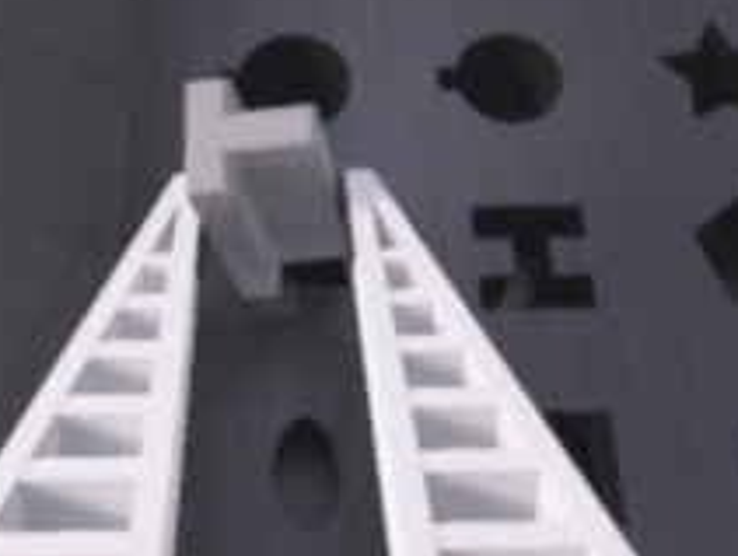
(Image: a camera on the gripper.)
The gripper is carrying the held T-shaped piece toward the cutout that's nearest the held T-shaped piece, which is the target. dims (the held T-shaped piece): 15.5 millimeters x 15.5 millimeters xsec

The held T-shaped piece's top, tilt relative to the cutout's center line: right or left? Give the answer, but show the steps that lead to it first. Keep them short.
Tip at (297, 246)
30 mm back along its center line: (257, 148)
If it were straight, that would be at (300, 146)
The difference has a component of 42.9 px left
At about 8.26 px/mm, that's 42.9 / 8.26 = 5.2 mm
Its top leans asin(5.2 / 30) = 10° that way, so its tip points right
Answer: Left

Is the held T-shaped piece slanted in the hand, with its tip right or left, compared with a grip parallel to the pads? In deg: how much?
Right, 10 deg

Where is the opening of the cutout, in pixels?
(299, 260)

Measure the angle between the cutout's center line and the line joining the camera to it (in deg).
23 deg

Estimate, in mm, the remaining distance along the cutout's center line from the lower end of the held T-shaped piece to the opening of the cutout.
8.3 mm

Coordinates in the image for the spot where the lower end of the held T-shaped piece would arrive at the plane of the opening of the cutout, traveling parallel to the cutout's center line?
(297, 268)

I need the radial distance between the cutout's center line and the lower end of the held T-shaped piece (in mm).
1.3 mm

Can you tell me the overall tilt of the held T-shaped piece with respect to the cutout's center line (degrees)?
10 deg
